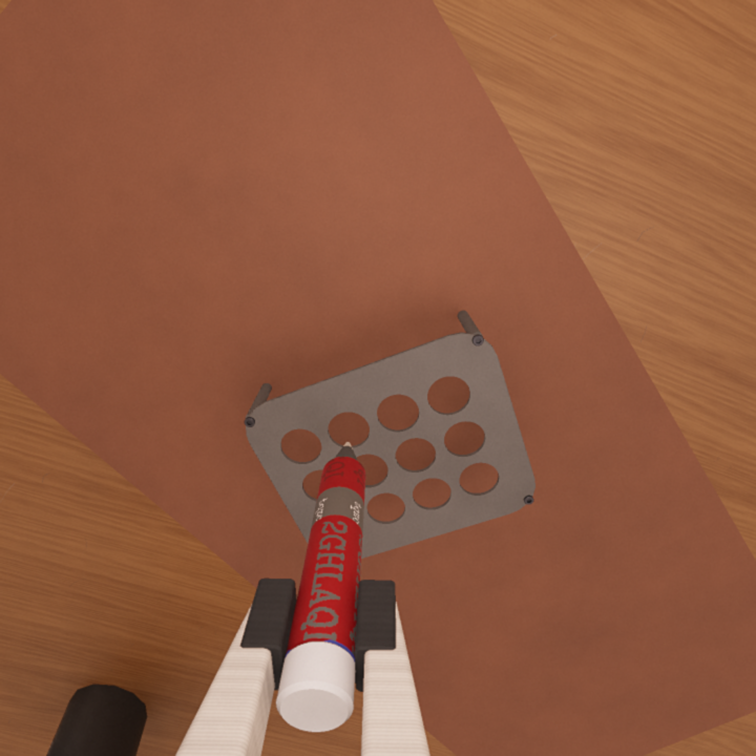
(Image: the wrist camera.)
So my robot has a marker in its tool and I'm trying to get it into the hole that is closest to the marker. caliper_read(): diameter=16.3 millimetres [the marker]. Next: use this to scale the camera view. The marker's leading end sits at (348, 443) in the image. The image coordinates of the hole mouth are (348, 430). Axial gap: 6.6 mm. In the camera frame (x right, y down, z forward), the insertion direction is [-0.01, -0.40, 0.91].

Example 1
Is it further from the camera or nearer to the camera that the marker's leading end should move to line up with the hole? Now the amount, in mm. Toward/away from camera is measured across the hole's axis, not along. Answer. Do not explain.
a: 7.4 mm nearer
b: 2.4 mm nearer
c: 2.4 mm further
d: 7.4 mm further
b
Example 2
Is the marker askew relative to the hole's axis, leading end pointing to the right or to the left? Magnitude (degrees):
0.9° right
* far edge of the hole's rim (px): (347, 448)
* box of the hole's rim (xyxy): [327, 411, 369, 448]
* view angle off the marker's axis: 32.0°
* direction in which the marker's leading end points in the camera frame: [0.01, -0.40, 0.92]
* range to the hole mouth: 20.2 cm
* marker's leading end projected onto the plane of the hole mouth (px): (348, 435)
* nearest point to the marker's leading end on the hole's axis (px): (348, 438)
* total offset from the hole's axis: 2.4 mm
